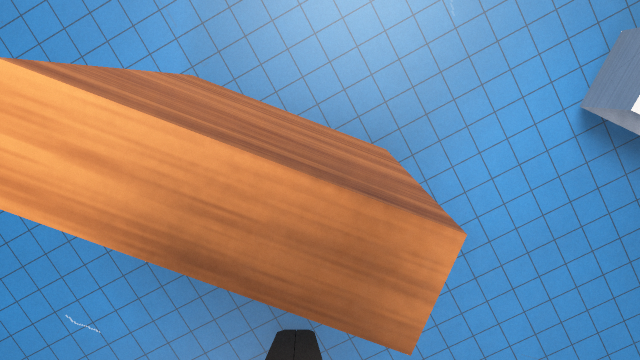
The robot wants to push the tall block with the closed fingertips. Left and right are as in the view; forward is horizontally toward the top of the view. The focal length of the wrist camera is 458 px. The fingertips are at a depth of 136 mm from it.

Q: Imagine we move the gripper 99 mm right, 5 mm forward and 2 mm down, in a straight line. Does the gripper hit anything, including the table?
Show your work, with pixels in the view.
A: Path of the gripper's tip: (296, 335) to (631, 317)
Height above the table: 10 mm to 7 mm
Nothing is in the way.
Answer: No
